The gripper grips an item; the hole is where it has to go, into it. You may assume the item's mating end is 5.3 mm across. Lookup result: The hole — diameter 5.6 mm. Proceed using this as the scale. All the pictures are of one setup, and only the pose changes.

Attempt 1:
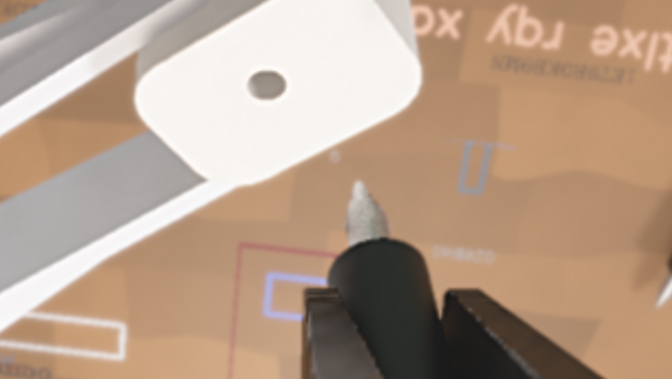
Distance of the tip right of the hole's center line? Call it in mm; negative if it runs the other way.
11.1
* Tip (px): [358, 182]
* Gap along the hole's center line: 18.7 mm

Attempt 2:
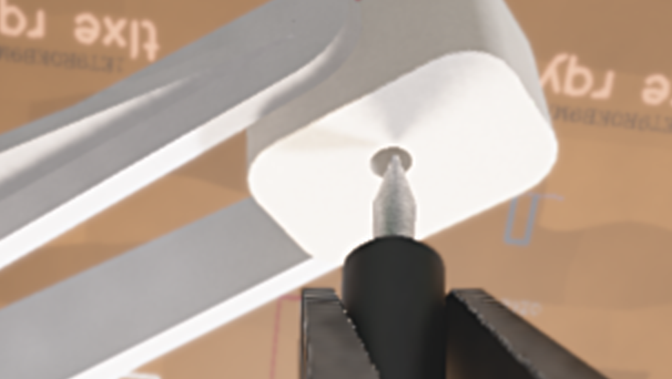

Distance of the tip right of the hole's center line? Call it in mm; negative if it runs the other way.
0.6
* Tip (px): [395, 156]
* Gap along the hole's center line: 1.7 mm

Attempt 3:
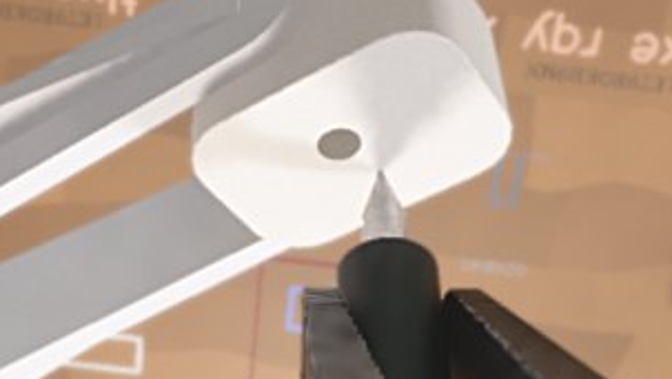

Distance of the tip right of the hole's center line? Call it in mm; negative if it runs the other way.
4.7
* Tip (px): [380, 172]
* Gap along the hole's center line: 0.2 mm

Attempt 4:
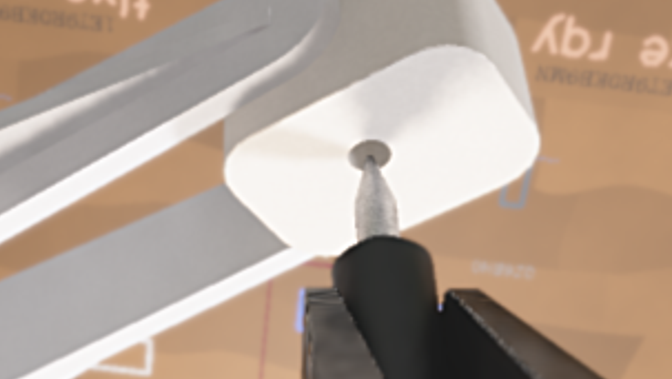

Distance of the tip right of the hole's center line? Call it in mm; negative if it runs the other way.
0.0
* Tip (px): [369, 156]
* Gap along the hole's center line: 0.1 mm

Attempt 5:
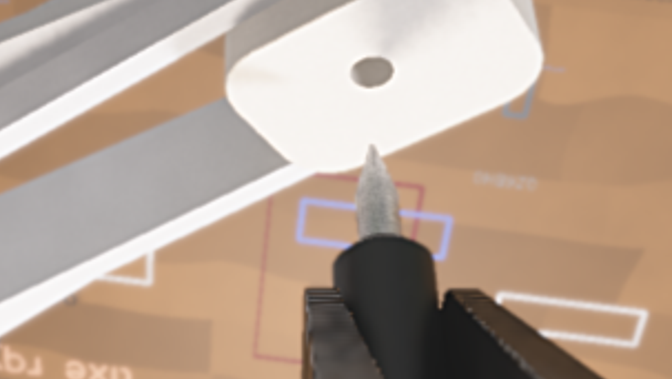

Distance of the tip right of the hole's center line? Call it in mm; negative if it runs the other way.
-0.8
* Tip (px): [371, 145]
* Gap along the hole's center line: 8.8 mm

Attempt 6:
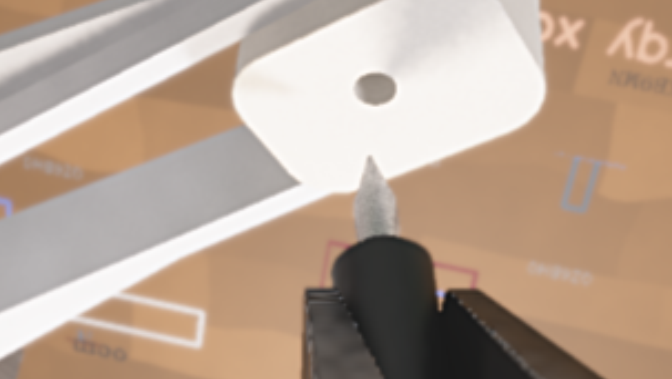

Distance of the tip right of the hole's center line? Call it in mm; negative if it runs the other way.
-0.3
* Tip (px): [369, 156]
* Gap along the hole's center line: 8.5 mm

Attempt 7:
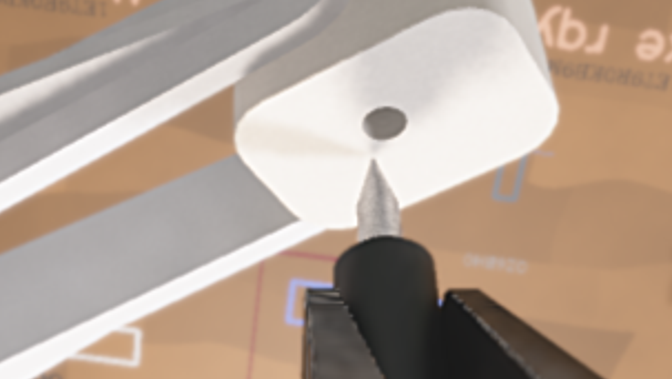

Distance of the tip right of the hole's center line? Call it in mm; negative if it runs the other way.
-1.9
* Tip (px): [373, 160]
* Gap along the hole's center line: 0.8 mm

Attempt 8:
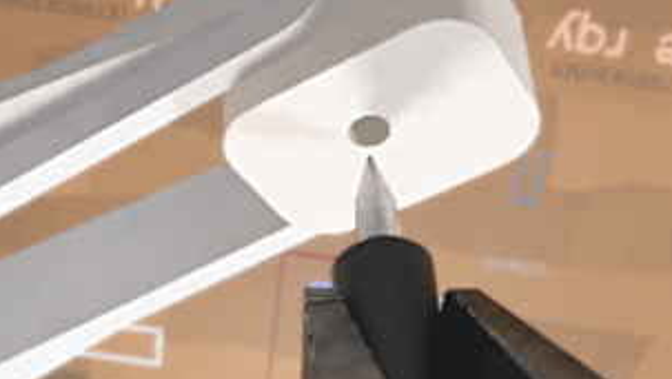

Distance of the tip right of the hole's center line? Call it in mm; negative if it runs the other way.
-0.2
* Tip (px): [369, 156]
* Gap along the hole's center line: 2.7 mm
